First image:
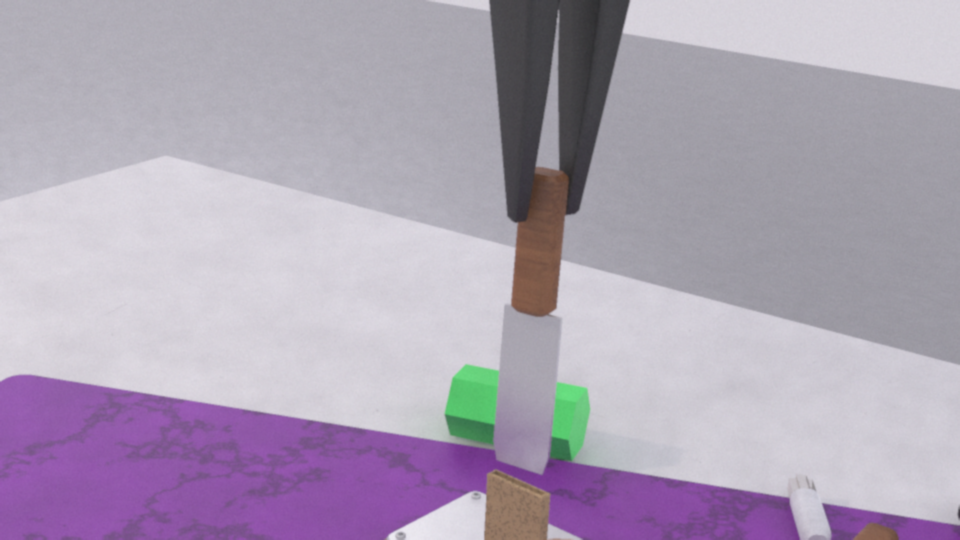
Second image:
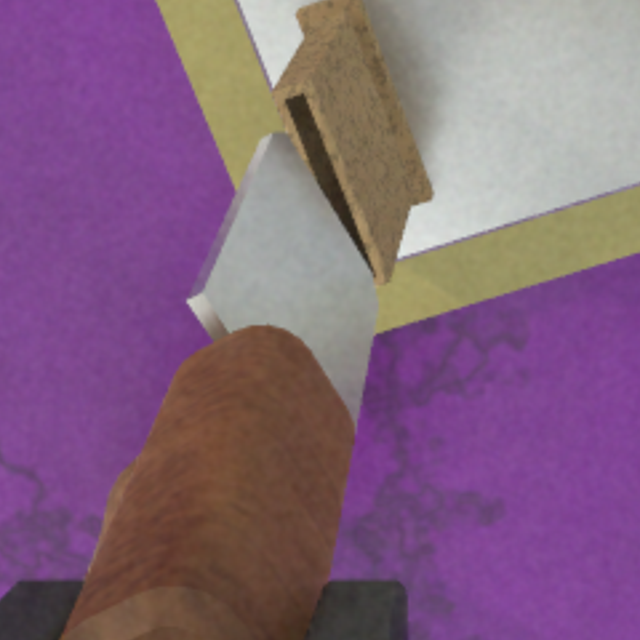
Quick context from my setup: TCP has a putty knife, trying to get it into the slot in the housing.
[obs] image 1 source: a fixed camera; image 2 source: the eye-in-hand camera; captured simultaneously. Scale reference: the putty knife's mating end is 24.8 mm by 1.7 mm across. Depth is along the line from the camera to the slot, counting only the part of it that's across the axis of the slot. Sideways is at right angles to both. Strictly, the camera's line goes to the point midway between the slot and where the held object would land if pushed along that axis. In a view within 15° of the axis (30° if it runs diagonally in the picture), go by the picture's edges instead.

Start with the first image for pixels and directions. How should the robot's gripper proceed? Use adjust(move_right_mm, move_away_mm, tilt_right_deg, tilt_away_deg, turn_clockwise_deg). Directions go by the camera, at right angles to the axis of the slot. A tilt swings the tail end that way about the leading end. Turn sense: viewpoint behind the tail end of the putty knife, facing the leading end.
adjust(-0.1, -0.3, -1, -2, 10)

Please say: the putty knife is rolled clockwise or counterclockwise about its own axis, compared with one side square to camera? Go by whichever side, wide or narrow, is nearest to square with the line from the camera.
Clockwise

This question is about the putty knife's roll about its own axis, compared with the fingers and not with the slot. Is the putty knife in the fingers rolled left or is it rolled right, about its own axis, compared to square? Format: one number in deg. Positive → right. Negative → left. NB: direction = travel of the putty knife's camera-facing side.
28
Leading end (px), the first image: (519,466)
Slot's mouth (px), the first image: (518,482)
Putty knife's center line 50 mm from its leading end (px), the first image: (529,350)
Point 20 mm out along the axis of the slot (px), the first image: (521,438)
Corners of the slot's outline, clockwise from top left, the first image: (491,473), (496,470), (545,493), (541,495)
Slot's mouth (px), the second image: (331,190)
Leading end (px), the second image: (326,205)
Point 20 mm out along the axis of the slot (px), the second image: (311,239)
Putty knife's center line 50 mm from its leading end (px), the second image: (284,344)
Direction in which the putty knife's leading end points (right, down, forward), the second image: [-0.04, -0.44, 0.90]
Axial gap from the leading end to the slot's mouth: 0.70 cm
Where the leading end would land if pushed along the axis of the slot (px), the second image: (333,189)
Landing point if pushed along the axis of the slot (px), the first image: (518,482)
